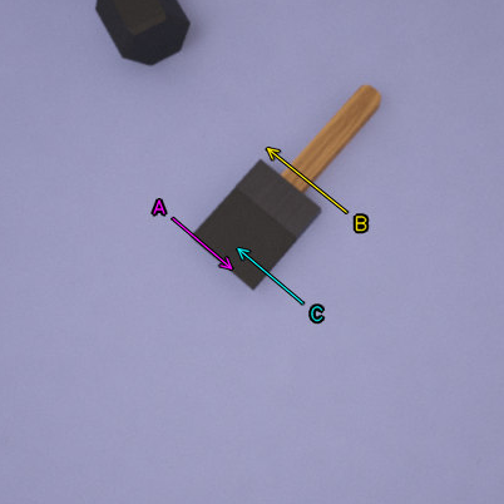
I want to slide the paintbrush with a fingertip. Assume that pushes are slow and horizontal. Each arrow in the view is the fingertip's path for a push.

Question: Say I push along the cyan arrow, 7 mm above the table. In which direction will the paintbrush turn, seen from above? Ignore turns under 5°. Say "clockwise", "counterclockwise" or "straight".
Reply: clockwise
